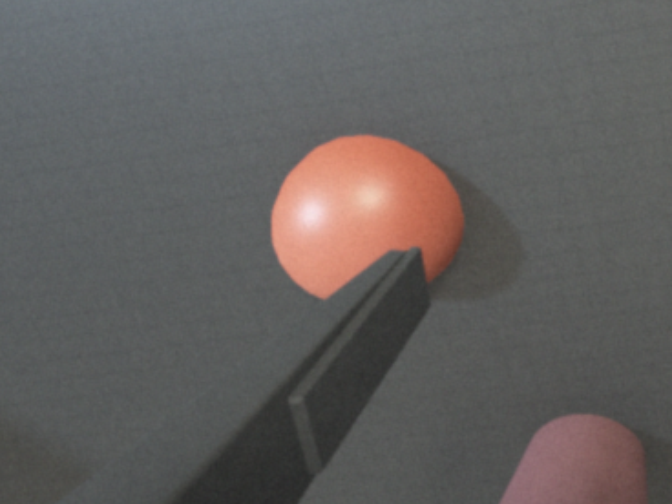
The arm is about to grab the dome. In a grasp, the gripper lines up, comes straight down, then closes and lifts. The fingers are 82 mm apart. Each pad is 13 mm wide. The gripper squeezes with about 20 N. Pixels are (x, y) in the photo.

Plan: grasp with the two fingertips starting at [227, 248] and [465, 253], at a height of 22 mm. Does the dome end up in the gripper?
No
